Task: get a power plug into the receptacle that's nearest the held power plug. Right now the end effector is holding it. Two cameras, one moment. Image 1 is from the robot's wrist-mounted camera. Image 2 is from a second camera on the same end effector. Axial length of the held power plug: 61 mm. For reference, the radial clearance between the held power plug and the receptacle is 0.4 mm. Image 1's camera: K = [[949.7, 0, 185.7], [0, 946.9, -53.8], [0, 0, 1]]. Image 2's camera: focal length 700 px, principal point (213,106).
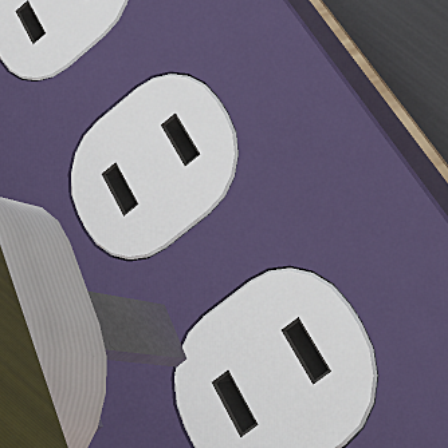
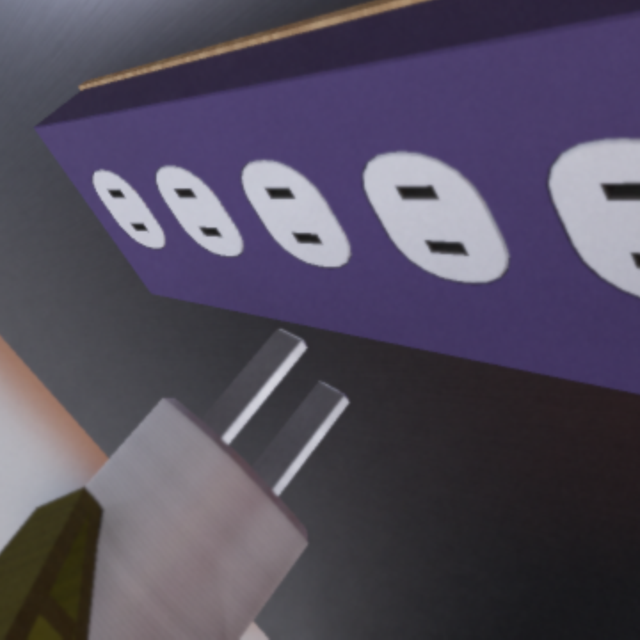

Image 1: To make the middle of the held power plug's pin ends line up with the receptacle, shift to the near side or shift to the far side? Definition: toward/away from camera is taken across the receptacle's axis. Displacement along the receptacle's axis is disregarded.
near side
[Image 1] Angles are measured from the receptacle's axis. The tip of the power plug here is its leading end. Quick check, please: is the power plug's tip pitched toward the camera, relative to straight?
Yes
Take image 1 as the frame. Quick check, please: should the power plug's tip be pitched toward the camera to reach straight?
No
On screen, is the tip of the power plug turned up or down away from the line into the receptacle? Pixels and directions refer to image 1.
down
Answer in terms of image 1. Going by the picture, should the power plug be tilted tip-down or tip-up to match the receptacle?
tip-up
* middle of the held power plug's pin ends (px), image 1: (131,369)
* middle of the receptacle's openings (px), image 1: (269,377)
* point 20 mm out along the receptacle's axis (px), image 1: (203,389)
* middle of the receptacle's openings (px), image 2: (431,220)
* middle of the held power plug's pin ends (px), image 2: (314,363)
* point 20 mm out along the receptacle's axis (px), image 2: (376,301)
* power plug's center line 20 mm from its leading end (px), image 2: (228,471)
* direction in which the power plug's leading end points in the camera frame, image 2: [0.67, -0.64, 0.37]
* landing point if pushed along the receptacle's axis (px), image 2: (415,219)
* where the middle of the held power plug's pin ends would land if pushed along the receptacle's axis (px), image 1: (258,353)
